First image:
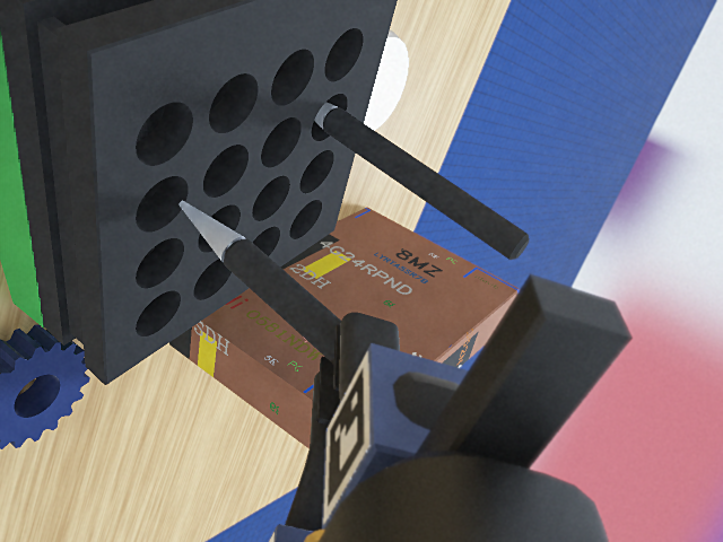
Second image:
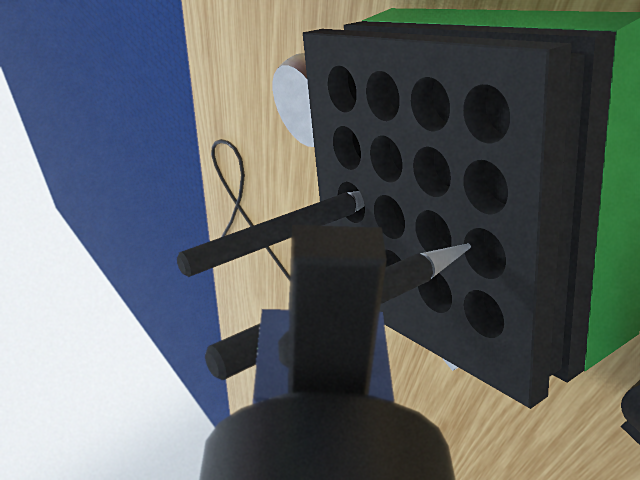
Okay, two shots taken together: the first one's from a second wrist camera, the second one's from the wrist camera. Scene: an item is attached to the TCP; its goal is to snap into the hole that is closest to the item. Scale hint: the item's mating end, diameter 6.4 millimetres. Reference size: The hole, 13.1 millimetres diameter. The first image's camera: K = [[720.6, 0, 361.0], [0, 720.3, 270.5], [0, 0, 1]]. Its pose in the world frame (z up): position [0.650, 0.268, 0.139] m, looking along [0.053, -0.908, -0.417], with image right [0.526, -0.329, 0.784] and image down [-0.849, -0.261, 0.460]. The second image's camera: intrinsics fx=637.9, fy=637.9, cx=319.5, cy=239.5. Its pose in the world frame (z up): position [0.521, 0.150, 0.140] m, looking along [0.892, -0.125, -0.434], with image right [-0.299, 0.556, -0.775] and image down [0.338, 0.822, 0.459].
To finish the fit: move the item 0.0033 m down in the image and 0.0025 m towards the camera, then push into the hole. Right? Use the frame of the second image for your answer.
Not yet. Tilt the item's tail end 3° away from the camera, pivoting on its tip. Then make that move, and slide it straight in.
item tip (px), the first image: (181, 203)
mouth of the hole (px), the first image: (162, 204)
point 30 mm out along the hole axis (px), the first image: (272, 293)
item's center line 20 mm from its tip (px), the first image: (249, 263)
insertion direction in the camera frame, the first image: [-0.76, -0.57, 0.31]
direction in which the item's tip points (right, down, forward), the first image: [-0.73, -0.61, 0.31]
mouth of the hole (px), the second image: (484, 253)
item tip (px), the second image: (468, 245)
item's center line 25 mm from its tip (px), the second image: (395, 279)
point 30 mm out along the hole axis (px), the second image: (392, 298)
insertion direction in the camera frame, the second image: [0.80, -0.32, 0.51]
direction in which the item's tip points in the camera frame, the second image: [0.78, -0.30, 0.55]
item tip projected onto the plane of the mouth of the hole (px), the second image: (471, 244)
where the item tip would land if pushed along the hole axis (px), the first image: (178, 200)
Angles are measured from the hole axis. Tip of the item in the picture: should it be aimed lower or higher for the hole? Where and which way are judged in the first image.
lower
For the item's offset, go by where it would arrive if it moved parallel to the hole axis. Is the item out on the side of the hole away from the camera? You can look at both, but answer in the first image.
Yes
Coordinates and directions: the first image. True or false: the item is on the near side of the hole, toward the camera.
False
